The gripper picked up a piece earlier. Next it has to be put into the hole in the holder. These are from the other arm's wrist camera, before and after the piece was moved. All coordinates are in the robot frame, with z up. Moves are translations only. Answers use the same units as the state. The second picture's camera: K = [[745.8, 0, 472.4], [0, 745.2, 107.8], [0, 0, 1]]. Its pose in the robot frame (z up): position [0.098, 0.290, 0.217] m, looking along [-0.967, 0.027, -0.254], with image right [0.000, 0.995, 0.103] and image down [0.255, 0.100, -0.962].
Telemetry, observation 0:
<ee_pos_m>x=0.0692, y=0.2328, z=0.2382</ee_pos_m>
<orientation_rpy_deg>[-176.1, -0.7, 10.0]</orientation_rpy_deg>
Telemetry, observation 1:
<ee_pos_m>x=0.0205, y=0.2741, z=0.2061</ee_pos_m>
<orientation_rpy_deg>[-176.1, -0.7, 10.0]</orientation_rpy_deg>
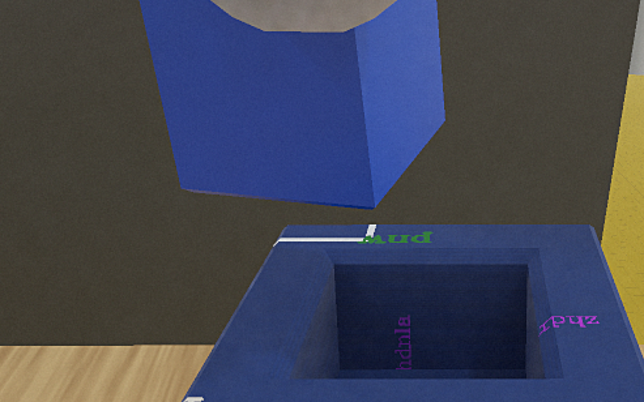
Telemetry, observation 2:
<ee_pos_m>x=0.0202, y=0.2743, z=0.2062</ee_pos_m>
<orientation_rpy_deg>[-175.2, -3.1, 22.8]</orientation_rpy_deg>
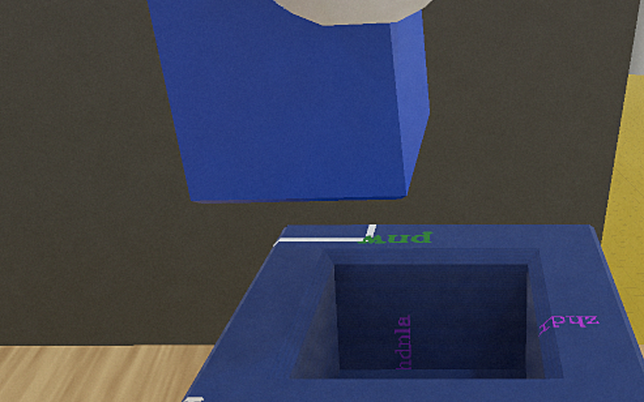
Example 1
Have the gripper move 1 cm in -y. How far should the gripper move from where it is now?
x=0.0000, y=-0.0100, z=0.0000
